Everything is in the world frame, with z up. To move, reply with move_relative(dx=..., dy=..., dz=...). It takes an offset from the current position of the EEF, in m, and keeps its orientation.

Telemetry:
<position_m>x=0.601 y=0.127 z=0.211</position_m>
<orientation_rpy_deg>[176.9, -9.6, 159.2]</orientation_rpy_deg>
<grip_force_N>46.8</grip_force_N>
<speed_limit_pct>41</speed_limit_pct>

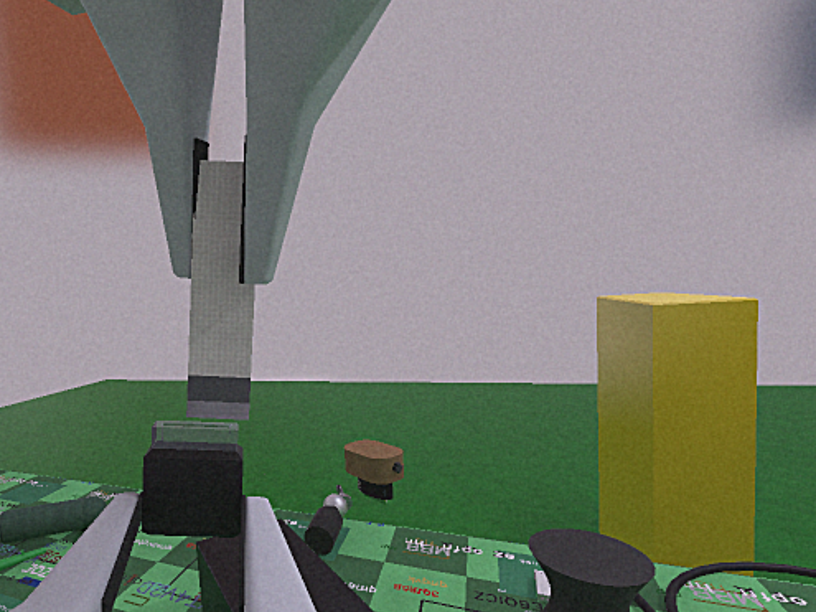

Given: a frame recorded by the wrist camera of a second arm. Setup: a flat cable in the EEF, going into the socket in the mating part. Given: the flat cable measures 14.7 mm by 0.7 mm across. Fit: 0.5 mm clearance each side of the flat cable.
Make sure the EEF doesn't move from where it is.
move_relative(dx=0.000, dy=0.000, dz=0.000)
